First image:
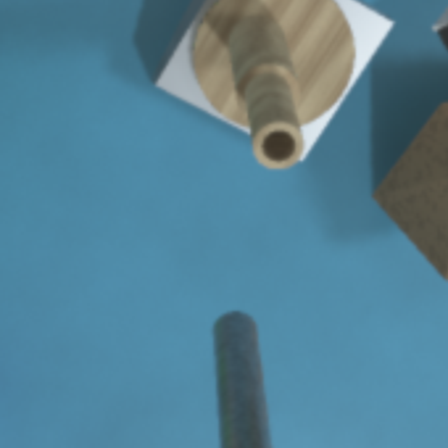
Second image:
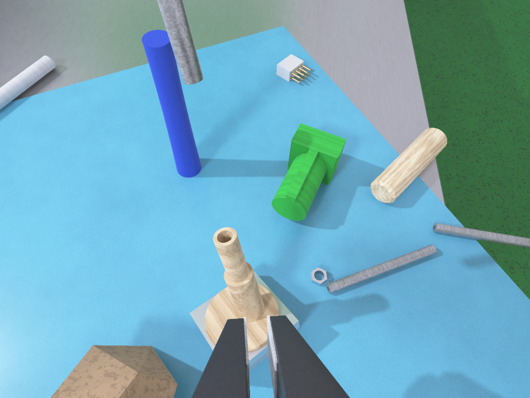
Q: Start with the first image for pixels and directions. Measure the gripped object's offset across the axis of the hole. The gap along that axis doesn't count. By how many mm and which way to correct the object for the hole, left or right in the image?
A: 12.6 mm right
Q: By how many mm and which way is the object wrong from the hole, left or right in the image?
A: 12.6 mm left
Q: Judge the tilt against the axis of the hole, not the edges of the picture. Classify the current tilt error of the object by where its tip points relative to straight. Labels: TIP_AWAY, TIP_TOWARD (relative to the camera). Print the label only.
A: TIP_AWAY
